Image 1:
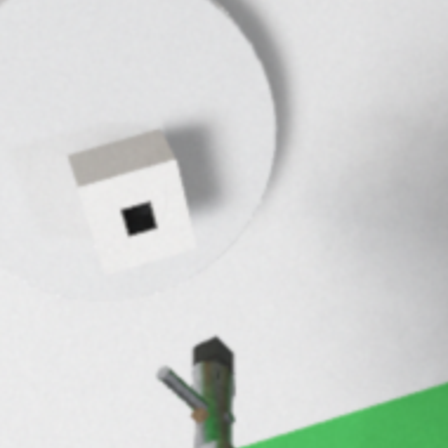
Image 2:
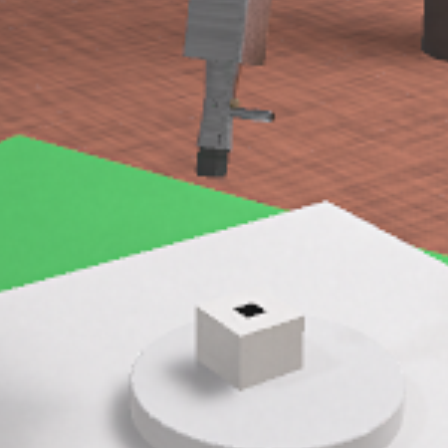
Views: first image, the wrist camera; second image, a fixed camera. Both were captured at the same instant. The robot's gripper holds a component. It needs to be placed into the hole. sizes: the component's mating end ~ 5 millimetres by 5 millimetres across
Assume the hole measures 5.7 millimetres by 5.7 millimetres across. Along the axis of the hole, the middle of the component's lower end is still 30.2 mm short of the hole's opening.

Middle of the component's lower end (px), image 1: (213,347)
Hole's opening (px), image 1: (139,219)
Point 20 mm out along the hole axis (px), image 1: (161,274)
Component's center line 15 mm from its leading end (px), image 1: (213,420)
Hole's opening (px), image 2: (249,310)
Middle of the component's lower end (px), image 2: (210,177)
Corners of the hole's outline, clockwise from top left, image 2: (232,308), (252,302), (267,311), (246,318)
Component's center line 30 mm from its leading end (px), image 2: (226,39)
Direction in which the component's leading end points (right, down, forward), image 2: [-0.12, 0.99, 0.11]
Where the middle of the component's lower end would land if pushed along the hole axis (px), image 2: (210,299)
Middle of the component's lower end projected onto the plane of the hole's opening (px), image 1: (174,257)
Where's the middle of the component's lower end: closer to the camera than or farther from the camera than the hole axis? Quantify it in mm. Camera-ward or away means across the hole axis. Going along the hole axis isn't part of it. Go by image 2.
Farther, 5 mm
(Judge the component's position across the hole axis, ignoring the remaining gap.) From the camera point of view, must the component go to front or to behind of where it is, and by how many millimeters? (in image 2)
To front, 5 mm
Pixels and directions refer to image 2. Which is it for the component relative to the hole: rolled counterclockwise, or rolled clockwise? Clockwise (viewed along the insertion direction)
Counterclockwise
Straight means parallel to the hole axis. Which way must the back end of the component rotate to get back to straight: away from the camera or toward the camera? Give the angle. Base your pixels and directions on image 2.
Toward the camera, 19°
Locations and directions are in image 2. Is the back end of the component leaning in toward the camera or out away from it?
away
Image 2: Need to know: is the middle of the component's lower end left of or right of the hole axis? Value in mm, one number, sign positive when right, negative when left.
-9
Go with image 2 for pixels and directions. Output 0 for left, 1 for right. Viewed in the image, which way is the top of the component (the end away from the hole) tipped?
1
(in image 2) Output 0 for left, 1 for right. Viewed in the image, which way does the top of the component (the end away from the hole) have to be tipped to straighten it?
0
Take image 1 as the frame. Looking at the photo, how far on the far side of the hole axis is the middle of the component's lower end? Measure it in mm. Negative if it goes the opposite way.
10
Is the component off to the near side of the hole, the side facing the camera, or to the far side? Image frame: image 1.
far
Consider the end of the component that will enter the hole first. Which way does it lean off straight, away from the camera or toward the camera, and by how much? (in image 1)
Toward the camera, 10°
